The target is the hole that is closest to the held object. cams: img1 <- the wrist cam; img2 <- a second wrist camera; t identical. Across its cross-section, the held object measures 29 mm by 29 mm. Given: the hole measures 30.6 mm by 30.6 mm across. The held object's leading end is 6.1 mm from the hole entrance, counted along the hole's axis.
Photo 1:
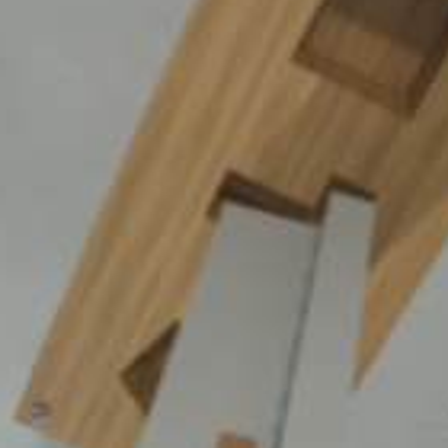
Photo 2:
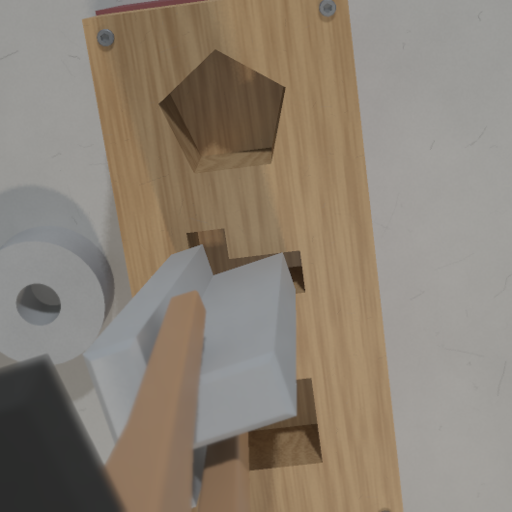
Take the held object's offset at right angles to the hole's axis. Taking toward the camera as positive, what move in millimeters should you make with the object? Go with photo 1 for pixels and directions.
0.8 mm
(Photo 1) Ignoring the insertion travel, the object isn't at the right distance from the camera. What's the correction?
Bring it closer to the camera.
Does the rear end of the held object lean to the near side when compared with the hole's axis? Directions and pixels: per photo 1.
no
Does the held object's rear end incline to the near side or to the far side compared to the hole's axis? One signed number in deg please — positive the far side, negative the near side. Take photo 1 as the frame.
+9
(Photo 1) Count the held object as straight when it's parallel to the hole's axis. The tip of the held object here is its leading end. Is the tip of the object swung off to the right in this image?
Yes.
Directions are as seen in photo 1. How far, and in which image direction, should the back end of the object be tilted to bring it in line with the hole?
3° to the right
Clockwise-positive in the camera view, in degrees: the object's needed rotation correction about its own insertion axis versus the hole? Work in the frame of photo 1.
12°
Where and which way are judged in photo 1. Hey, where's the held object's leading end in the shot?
(288, 239)
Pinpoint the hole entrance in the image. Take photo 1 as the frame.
(280, 223)
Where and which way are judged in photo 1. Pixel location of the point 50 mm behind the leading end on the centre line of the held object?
(250, 393)
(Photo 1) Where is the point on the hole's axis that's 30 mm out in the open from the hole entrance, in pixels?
(270, 284)
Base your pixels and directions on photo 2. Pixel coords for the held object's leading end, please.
(239, 287)
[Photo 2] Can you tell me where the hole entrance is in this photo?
(248, 278)
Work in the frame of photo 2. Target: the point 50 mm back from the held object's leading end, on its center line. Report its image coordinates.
(223, 334)
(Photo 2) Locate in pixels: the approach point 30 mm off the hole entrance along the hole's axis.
(244, 321)
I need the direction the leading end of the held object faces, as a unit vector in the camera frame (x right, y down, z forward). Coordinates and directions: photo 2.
[0.03, -0.07, 1.00]
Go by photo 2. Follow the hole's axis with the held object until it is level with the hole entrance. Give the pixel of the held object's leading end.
(240, 279)
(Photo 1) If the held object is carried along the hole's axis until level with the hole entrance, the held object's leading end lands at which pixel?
(290, 228)
